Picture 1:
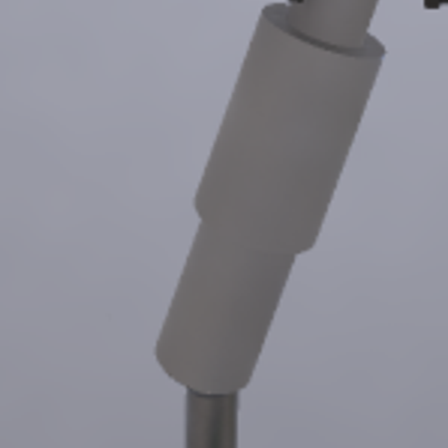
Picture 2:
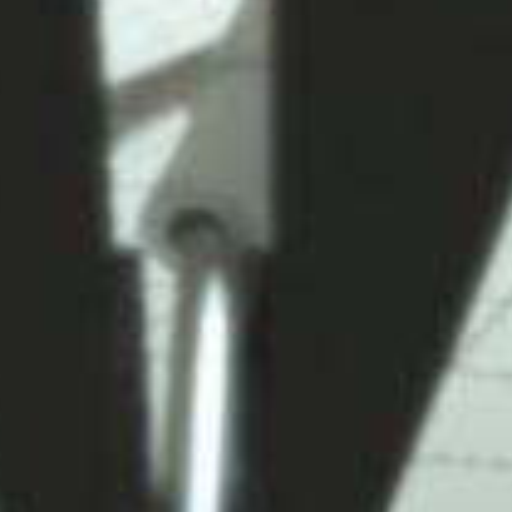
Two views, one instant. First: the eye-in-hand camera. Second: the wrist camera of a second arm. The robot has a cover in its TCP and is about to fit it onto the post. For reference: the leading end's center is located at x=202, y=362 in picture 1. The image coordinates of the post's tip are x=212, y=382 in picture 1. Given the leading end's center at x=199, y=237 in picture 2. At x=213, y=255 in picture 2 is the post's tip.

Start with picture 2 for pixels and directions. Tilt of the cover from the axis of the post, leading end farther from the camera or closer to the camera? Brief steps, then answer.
Leading end at x=199, y=237
10 mm back along its center line: x=234, y=170
If it were straight, that would be at x=204, y=179
The difference has a component of 13.5 px closer to the camera
At about 9.79 px/mm, that's 13.5 / 9.79 = 1.4 mm
Its tail end leans asin(1.4 / 10) = 8° that way, so its leading end points farther from the camera
Answer: farther
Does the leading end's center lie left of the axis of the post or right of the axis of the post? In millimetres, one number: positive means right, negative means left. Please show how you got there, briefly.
Leading end at x=199, y=237, post at x=213, y=255
Gap along the axis ≈ 2.7 mm
Pushed straight on, it lands at x=198, y=254
Its miss has a component of 14.8 px left
Scale that way ≈ 11.84 px/mm
Offset = 14.8 / 11.84 = 1.2 mm
Answer: -1.2
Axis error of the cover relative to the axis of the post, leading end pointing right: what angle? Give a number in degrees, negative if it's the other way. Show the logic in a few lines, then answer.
Leading end at x=199, y=237
10 mm back along its center line: x=234, y=170
If it were straight, that would be at x=204, y=179
The difference has a component of 29.7 px right
At about 11.1 px/mm, that's 29.7 / 11.1 = 2.7 mm
Its tail end leans asin(2.7 / 10) = 16° that way, so its leading end points left
Answer: -16
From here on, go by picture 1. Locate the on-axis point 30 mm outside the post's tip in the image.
x=219, y=128
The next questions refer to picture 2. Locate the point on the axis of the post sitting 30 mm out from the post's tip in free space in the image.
x=222, y=94
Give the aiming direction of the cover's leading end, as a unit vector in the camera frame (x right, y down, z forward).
[-0.28, 0.60, -0.75]
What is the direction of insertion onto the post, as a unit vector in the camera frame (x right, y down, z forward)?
[0.00, 0.52, -0.85]
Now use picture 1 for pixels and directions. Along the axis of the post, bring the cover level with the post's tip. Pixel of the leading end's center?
x=202, y=385
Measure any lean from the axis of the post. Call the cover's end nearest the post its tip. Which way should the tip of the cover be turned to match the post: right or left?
Right
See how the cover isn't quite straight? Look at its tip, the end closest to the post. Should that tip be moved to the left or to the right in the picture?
Right
